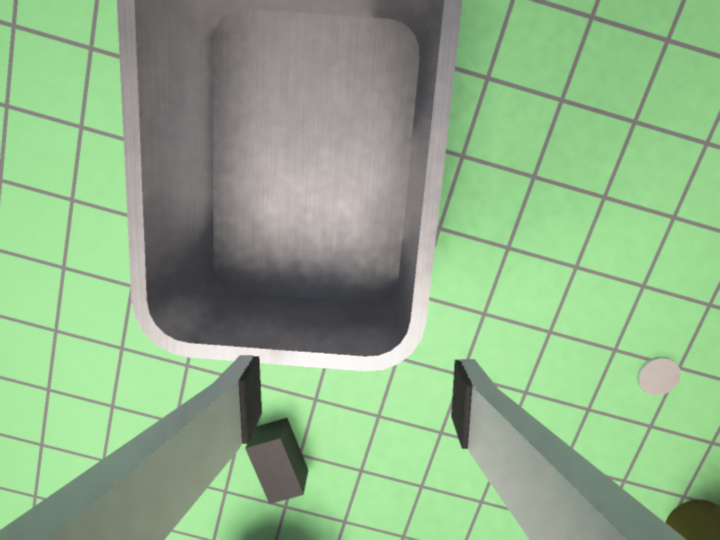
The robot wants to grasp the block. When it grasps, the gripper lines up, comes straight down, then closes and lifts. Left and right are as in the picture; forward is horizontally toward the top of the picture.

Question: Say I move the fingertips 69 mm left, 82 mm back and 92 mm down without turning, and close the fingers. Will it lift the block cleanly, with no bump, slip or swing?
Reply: Yes.

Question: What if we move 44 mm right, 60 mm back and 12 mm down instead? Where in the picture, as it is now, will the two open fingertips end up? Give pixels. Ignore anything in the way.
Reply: (387, 509) and (552, 513)

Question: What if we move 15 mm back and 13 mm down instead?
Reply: (271, 402) and (443, 406)

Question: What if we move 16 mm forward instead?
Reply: (258, 342) and (454, 345)

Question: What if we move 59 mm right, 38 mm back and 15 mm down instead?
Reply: (425, 455) and (592, 458)

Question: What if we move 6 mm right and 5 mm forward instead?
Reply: (278, 371) and (471, 374)

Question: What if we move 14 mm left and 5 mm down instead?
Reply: (224, 377) and (408, 380)

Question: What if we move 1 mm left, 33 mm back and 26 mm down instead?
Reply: (278, 426) and (434, 429)

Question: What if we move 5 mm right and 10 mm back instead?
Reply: (277, 410) and (465, 414)
